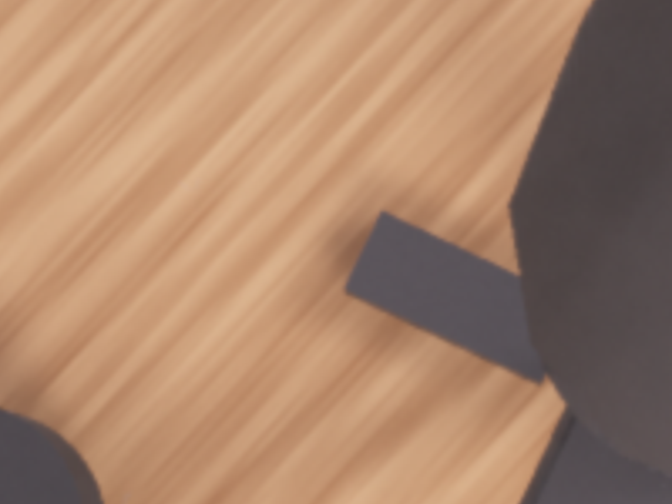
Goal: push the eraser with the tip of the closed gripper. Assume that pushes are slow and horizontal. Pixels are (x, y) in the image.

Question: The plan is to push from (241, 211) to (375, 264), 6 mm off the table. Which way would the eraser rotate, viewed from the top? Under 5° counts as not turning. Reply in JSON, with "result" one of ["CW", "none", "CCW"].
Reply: {"result": "none"}
